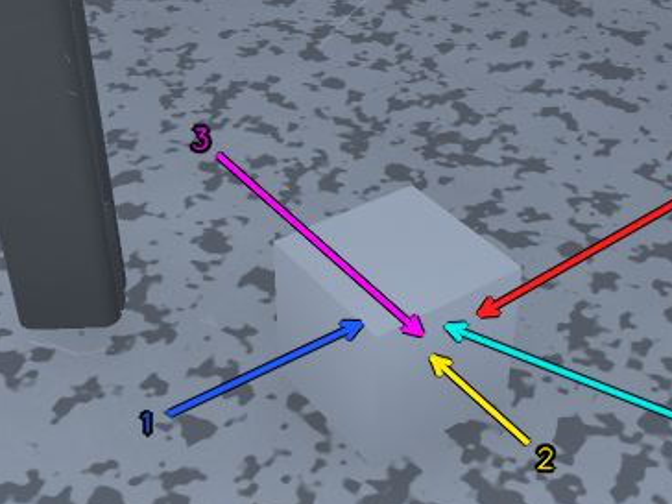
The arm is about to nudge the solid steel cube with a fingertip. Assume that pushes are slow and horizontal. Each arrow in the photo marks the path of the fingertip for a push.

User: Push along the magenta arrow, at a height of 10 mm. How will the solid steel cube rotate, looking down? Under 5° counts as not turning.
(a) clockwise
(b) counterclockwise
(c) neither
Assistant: a
